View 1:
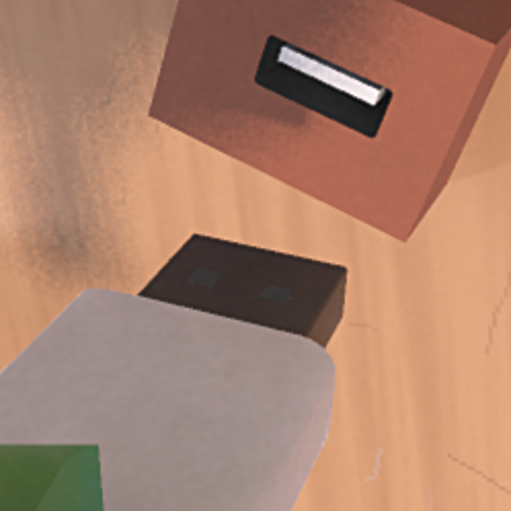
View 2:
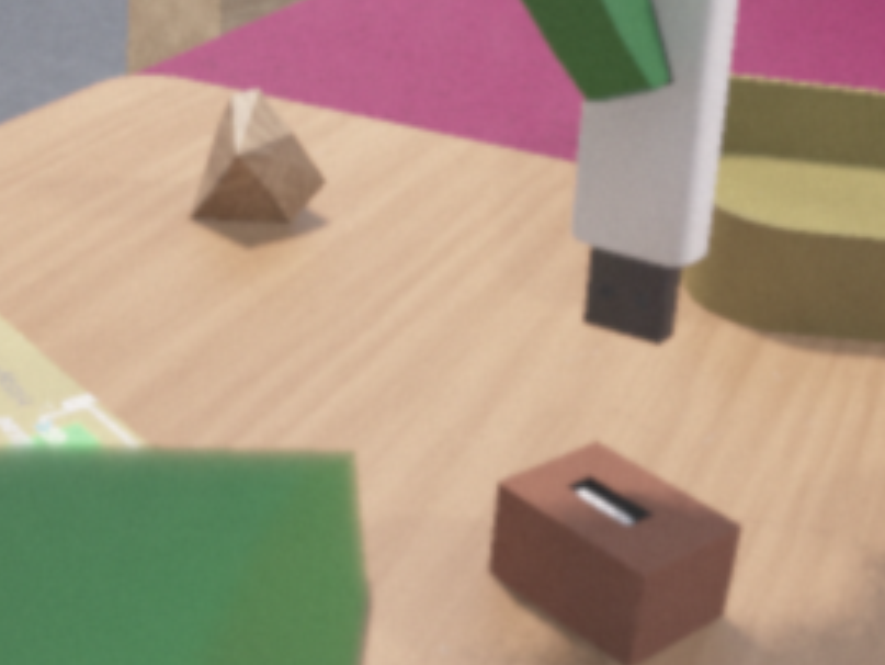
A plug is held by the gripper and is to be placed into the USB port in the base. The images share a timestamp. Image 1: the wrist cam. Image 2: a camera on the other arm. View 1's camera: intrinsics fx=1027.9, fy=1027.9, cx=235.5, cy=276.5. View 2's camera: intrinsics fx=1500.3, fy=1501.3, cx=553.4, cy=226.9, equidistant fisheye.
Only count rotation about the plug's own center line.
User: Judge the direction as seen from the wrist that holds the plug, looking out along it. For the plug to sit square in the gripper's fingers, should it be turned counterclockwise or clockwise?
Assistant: Counterclockwise
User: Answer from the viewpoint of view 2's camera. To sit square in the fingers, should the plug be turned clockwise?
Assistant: No
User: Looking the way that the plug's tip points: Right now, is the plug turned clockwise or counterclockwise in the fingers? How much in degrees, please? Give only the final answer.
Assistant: 2.9° clockwise
